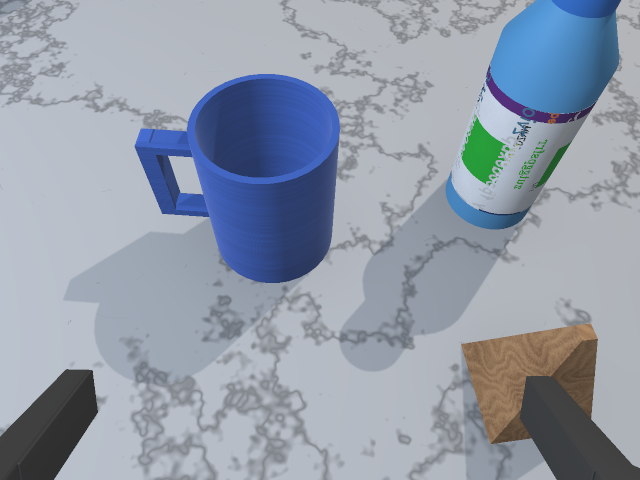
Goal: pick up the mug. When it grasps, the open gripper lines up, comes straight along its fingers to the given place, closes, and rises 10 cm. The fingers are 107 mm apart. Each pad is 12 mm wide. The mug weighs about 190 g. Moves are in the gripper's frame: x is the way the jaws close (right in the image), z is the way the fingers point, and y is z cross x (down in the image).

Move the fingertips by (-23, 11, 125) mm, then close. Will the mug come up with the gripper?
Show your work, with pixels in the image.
Open fingertips: (155, 261) and (374, 265)
Their height above the table: 41 mm
Way in: clear.
Between the pads: nothing. They close 9 mm short of it.
Answer: No.
